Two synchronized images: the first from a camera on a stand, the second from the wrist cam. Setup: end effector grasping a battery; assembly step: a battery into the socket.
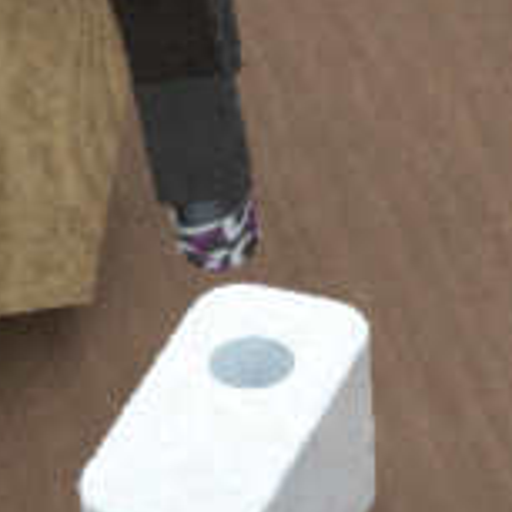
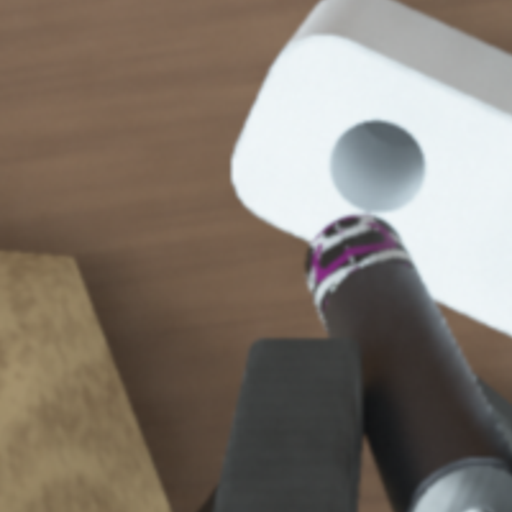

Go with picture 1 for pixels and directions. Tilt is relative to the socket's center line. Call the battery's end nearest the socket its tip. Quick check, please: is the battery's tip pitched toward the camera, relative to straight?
No
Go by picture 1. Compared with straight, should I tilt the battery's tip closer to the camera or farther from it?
Closer to the camera.
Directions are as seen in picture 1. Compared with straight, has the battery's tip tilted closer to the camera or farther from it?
Farther from the camera.
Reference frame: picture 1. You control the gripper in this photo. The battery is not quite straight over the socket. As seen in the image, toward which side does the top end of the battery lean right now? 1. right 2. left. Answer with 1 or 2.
2
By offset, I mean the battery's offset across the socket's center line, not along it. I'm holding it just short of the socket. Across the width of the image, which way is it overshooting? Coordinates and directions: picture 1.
To the left.
